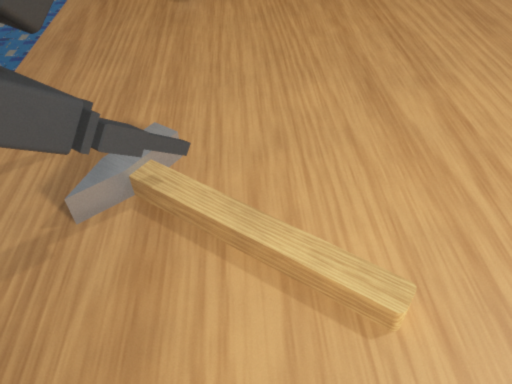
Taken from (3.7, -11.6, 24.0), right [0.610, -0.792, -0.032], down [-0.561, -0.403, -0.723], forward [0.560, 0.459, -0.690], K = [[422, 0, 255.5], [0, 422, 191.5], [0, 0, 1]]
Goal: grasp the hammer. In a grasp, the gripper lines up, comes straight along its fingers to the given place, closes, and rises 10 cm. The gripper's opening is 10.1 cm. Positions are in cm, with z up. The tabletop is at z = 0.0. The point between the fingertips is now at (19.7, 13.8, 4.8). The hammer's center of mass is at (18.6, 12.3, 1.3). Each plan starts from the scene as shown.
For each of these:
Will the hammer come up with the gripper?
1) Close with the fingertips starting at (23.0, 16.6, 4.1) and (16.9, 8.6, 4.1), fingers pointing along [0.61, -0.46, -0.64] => No.
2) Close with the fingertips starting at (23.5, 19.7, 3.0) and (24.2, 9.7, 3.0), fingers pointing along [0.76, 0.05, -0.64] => No.
